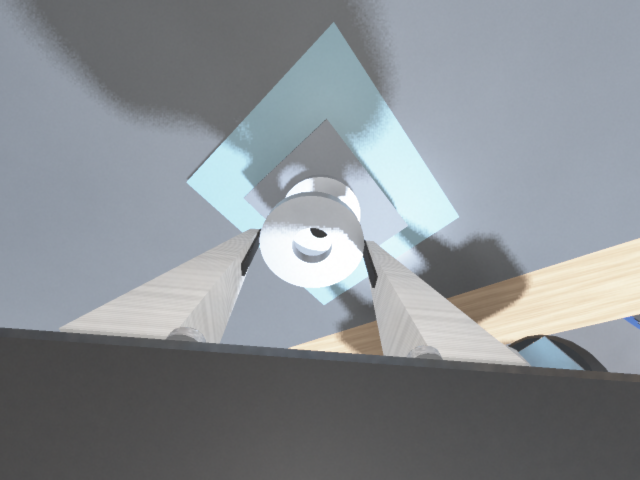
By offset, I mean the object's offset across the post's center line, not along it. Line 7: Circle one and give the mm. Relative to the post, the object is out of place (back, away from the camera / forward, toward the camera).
Forward, toward the camera, 0.9 mm

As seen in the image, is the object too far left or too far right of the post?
Too far left

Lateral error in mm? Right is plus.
-3.3 mm

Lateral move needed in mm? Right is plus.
3.3 mm
